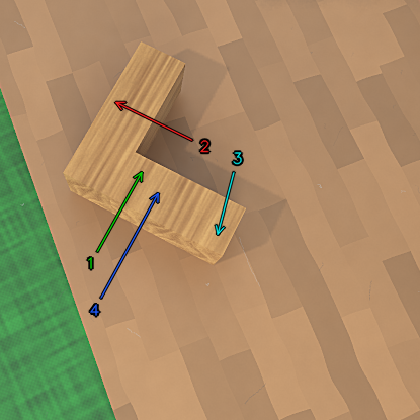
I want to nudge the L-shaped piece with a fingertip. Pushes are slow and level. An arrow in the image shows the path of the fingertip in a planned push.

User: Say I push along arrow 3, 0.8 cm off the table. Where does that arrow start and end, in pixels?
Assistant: From [233, 172] to [217, 233]

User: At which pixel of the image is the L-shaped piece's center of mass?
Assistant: [146, 163]

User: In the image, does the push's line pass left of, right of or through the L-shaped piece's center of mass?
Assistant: Right of it

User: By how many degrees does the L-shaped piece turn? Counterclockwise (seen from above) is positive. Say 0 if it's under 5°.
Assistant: -23
